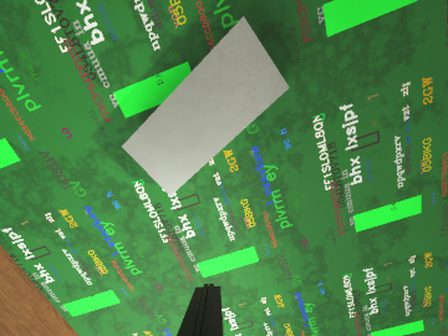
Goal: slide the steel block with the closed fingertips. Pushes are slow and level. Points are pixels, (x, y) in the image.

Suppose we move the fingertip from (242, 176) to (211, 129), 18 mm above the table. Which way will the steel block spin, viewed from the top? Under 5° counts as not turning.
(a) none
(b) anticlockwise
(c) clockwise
a
